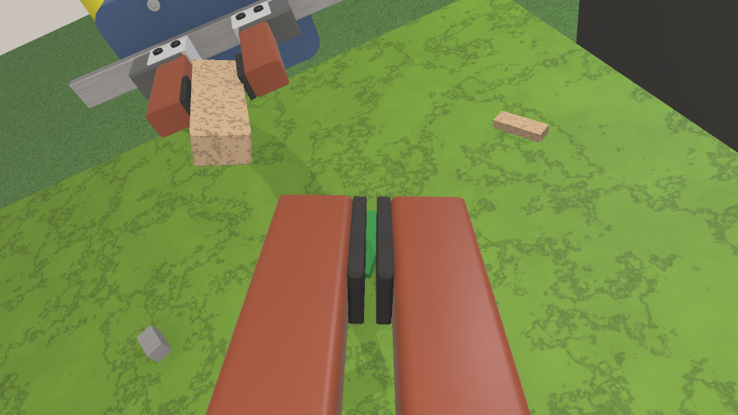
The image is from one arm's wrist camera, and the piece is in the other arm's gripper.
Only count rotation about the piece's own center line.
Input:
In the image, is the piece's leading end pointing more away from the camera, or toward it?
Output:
toward

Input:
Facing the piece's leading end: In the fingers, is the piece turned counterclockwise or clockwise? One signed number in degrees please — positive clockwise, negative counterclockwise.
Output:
25.5

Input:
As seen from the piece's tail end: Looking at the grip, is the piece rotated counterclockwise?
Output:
yes
